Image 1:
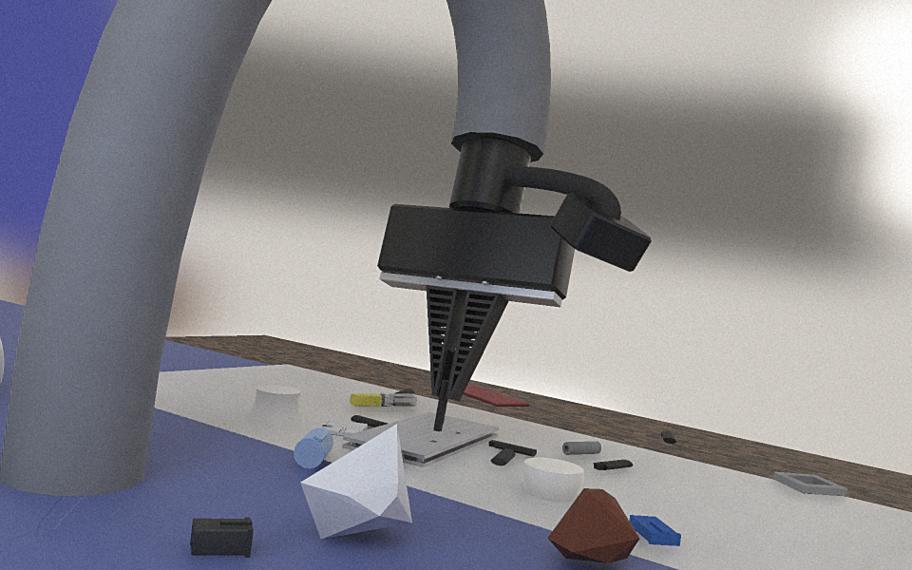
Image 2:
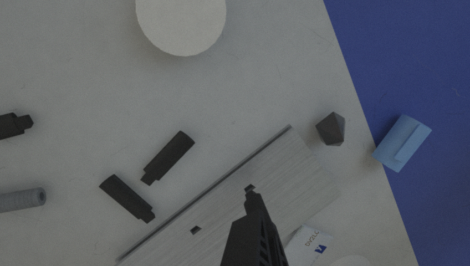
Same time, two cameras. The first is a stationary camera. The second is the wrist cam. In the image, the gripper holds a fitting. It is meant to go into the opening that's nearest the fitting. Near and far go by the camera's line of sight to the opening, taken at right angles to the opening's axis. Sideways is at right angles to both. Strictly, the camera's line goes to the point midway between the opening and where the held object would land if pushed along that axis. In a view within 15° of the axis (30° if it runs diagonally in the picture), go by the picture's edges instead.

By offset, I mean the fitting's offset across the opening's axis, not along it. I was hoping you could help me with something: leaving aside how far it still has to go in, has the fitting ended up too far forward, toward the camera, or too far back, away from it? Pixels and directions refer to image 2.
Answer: forward

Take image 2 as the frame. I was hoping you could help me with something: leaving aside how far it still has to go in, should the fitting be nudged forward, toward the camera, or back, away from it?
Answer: back

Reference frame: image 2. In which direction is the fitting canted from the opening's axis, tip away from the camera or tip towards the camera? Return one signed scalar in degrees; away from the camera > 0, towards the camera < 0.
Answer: 2
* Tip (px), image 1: (437, 430)
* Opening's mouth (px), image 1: (433, 441)
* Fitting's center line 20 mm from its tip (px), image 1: (442, 401)
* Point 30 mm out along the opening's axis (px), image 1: (439, 396)
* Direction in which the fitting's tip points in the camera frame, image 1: [-0.17, 0.98, 0.02]
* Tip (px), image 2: (250, 194)
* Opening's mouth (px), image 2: (249, 188)
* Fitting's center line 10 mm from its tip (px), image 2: (254, 205)
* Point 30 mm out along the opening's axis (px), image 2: (264, 223)
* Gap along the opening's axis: 7.5 mm
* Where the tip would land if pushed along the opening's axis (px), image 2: (246, 186)
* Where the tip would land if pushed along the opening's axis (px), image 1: (436, 441)

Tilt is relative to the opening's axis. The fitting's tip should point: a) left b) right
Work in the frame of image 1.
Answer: b

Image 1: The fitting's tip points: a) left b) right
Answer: a
